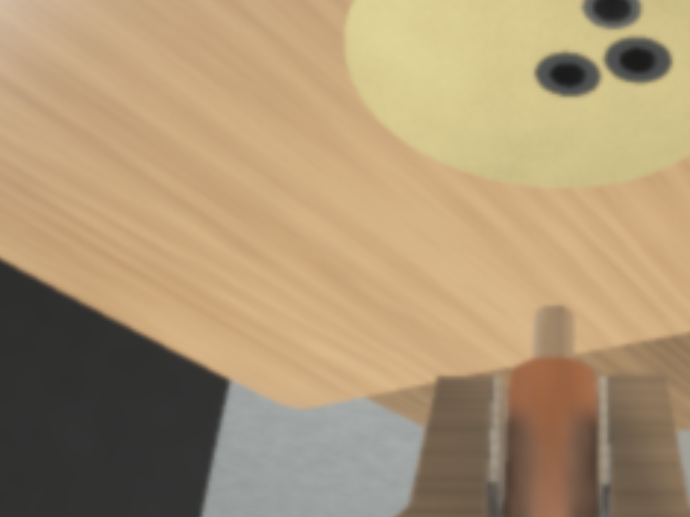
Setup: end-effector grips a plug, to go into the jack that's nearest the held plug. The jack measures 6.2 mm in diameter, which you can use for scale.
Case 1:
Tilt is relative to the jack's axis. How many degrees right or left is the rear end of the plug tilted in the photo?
4° right.
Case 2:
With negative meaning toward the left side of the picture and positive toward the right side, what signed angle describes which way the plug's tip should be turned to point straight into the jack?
+4°
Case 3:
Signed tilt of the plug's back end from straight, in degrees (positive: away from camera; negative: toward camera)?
-7°
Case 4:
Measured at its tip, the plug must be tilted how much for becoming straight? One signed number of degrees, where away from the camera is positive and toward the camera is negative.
-7°
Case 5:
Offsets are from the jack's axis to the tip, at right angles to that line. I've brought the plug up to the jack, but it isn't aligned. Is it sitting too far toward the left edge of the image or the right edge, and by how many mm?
The right edge, 1.6 mm
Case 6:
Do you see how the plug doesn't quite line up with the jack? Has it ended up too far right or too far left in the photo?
It's ended up too far right.
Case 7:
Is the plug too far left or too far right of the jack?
right
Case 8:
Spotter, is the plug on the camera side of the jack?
Yes
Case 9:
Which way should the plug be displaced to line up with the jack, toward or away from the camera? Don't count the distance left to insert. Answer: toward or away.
away
